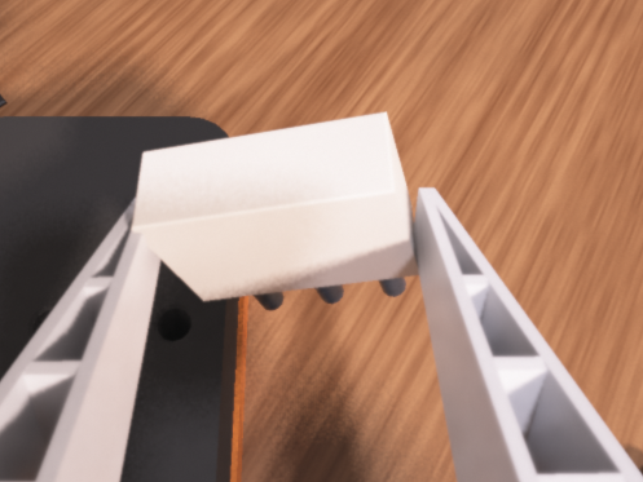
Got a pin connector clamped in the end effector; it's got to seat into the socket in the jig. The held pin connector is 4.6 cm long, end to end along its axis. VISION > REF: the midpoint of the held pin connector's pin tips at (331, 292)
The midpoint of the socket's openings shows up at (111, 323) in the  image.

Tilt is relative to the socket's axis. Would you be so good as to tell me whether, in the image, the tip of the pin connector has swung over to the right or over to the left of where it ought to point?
It has swung 16° over to the right.
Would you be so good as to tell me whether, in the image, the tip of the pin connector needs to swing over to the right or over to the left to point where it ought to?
It needs to swing 16° over to the left.
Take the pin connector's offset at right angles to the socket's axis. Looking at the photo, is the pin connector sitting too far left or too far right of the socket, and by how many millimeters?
Too far right, 42.3 mm
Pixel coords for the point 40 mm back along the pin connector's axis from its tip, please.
(271, 191)
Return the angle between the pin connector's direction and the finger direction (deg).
69 degrees
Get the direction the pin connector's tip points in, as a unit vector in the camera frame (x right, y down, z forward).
[0.25, 0.56, 0.79]
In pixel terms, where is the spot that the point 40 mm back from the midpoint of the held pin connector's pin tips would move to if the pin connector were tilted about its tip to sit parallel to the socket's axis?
(345, 181)
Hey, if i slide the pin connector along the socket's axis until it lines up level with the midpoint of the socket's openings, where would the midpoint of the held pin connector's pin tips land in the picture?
(330, 303)
